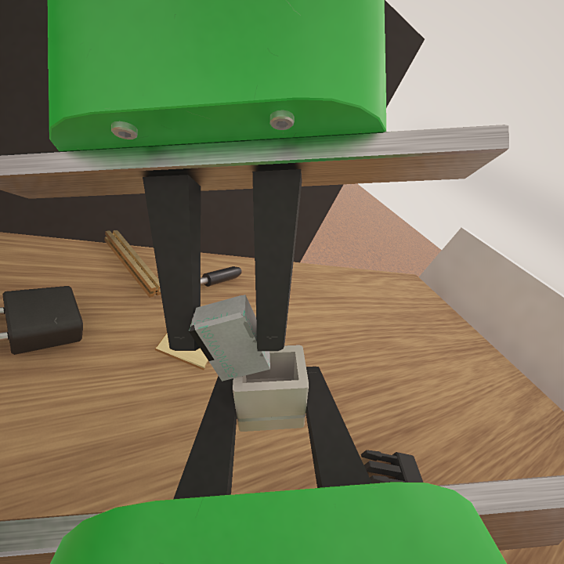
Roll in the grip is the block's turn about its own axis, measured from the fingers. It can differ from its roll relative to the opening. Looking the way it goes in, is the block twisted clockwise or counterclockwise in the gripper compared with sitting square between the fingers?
It's twisted counterclockwise in the gripper.
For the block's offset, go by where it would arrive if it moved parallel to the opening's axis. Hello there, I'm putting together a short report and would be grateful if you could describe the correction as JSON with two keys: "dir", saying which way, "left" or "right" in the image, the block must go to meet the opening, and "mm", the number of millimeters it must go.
{"dir": "right", "mm": 6.8}
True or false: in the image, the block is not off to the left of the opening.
False
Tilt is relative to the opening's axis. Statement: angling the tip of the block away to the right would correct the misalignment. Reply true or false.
false
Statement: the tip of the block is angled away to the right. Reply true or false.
true
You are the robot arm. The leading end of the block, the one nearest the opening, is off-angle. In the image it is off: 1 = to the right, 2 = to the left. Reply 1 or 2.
1
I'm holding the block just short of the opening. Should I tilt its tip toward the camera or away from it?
Away from the camera.
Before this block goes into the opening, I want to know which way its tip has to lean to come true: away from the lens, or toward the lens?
Away from the lens
